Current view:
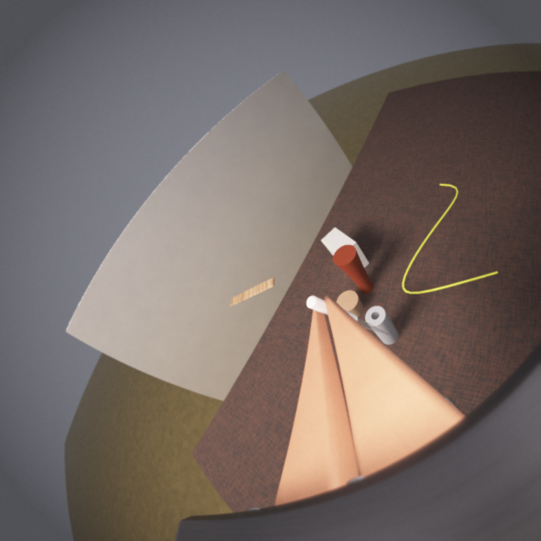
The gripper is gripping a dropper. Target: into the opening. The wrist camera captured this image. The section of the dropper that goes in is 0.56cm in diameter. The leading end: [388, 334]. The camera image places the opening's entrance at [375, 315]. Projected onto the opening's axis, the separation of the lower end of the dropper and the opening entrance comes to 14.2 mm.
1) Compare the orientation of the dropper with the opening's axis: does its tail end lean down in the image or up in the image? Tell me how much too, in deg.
Down, 3°
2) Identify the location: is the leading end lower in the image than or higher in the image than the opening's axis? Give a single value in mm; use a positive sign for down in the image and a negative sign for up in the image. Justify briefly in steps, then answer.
Leading end at [388, 334], opening at [375, 315]
Gap along the axis ≈ 14.2 mm
Pushed straight in, it lands at [392, 340]
Its miss has a component of 29.9 px down in the image
Scale that way ≈ 0.99 px/mm
Offset = 29.9 / 0.99 = 30.2 mm
Answer: 30.2
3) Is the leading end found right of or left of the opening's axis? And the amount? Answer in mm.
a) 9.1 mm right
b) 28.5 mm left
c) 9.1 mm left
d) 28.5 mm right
a
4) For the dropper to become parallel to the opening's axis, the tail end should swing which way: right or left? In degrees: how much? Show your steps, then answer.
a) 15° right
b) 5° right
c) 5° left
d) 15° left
Leading end at [388, 334]
50 mm back along its center line: [354, 320]
If it were straight, that would be at [369, 308]
The difference has a component of 18.7 px left
At about 1.49 px/mm, that's 18.7 / 1.49 = 12.6 mm
Its tail end leans asin(12.6 / 50) = 15° that way, so its leading end points right
Answer: a
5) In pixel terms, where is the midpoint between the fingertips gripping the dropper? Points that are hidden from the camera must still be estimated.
[323, 304]
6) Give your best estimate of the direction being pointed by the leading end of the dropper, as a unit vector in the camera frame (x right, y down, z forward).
[0.80, 0.38, 0.47]
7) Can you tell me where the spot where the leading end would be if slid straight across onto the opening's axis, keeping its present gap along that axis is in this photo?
[370, 309]
